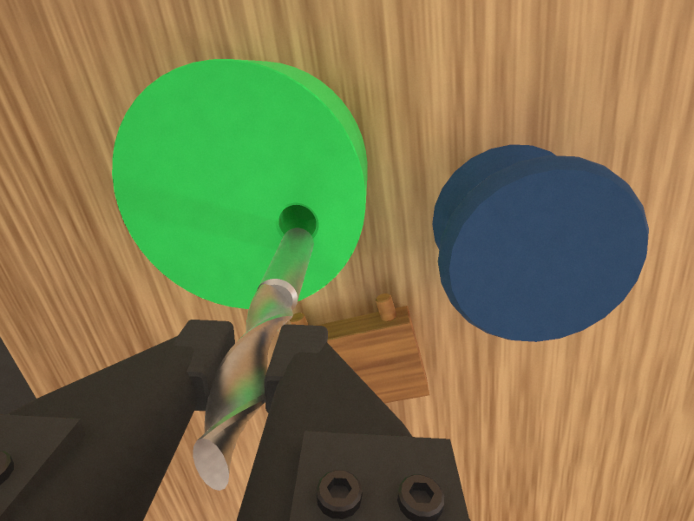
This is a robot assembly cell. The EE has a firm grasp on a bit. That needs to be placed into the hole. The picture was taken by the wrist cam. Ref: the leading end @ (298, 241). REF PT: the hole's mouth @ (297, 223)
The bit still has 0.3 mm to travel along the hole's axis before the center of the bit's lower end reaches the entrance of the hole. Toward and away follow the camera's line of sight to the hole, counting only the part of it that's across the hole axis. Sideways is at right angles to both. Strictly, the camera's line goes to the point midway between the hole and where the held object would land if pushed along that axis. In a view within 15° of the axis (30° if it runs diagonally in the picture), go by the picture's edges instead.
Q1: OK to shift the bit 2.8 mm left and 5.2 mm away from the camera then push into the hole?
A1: Not yet. That move goes the wrong way. Move the bit 2.8 mm left and 5.2 mm towards the camera. Then guide it straight in.

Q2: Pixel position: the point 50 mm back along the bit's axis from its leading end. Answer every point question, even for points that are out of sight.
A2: (264, 329)

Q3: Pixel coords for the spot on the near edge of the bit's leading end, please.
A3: (303, 231)

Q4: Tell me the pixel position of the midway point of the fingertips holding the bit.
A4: (258, 339)

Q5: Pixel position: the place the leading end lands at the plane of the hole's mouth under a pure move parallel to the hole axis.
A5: (298, 241)

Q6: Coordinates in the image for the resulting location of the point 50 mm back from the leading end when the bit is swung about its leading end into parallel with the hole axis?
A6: (259, 332)

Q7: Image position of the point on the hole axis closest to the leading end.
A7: (296, 224)
